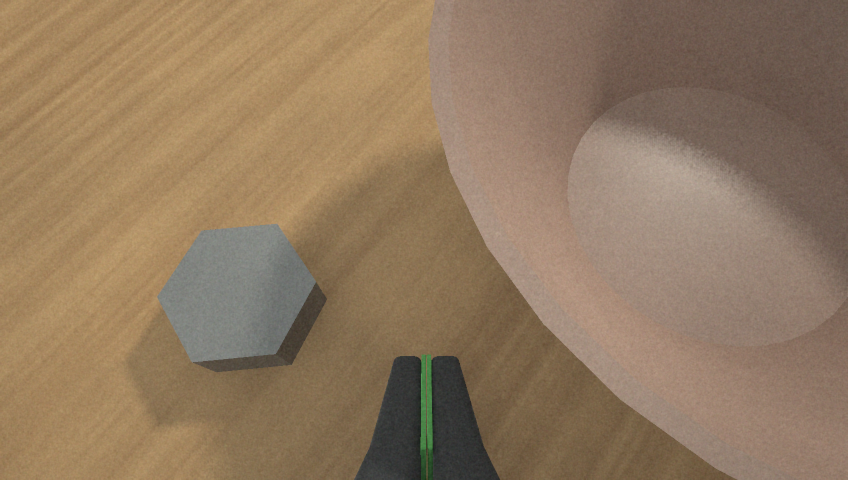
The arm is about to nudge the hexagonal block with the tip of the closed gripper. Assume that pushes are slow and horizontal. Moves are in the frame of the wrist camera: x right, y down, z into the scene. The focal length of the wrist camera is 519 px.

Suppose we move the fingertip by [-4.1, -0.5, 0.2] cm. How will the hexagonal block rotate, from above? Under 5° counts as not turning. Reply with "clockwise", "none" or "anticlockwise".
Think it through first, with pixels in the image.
The push goes from [426, 379] to [249, 354].
In the image, it goes mostly left.
The center of mass is at [246, 298].
The push's line passes below the center of mass.
Pushing left, below the center of mass, turns it clockwise.
Answer: clockwise
